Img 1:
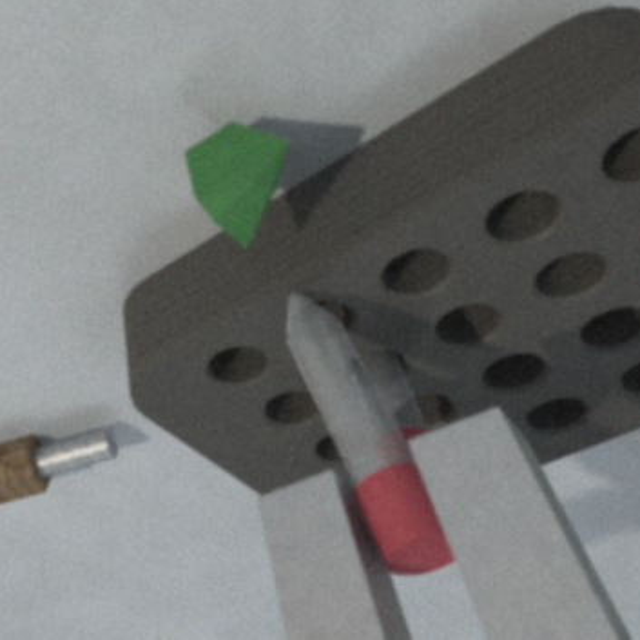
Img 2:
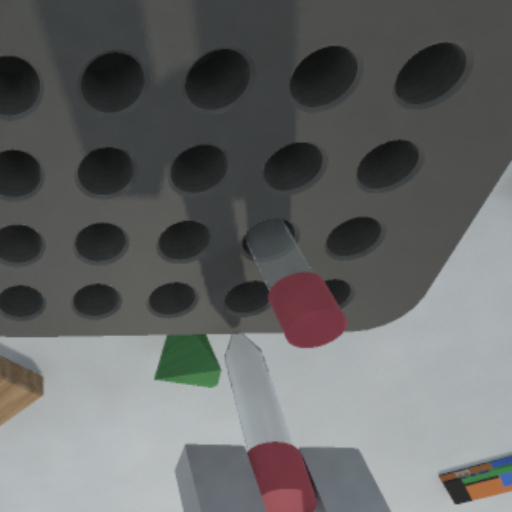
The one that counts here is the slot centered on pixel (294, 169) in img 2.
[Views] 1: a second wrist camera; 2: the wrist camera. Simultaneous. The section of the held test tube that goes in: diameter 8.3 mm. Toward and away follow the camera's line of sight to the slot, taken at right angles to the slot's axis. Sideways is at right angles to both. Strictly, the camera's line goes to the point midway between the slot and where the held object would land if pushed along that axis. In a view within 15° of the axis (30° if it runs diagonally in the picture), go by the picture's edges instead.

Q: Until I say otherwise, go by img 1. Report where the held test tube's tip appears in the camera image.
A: (295, 296)

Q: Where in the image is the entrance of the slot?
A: (424, 413)

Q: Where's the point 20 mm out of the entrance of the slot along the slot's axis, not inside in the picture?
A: (468, 518)

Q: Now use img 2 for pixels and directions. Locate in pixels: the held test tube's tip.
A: (236, 333)

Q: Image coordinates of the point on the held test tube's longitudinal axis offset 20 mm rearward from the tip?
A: (256, 402)

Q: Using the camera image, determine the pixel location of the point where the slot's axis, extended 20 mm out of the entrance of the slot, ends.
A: (342, 239)

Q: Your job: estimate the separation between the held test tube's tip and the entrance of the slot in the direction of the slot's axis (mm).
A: 1.2

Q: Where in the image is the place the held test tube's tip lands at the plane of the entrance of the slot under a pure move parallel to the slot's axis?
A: (235, 329)

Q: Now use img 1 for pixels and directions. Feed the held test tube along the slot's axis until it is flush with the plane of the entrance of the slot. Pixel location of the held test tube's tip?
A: (293, 291)

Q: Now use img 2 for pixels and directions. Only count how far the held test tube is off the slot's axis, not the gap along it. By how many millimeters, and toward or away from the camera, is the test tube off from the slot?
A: 37.8 mm away from the camera.

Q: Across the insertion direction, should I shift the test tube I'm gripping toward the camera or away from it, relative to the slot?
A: I should shift it toward the camera.

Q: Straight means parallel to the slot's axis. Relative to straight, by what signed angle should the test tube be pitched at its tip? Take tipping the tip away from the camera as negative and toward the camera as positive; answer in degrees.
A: +8°

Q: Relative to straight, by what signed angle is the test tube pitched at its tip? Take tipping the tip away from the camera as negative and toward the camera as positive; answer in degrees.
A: -8°
